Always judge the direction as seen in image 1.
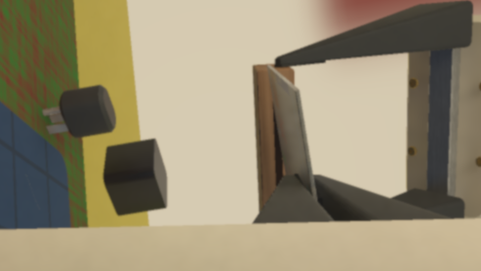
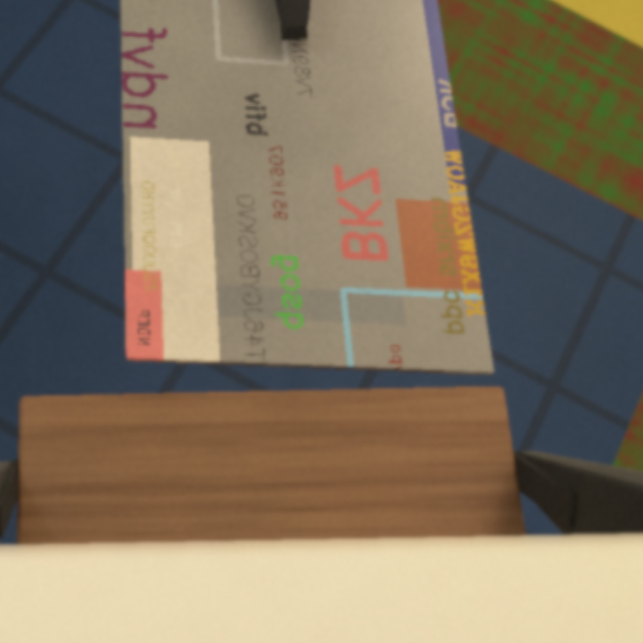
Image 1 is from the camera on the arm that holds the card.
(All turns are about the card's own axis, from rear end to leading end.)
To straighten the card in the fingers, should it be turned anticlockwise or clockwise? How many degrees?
Clockwise, 9 degrees
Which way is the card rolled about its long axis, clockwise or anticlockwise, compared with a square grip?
Anticlockwise
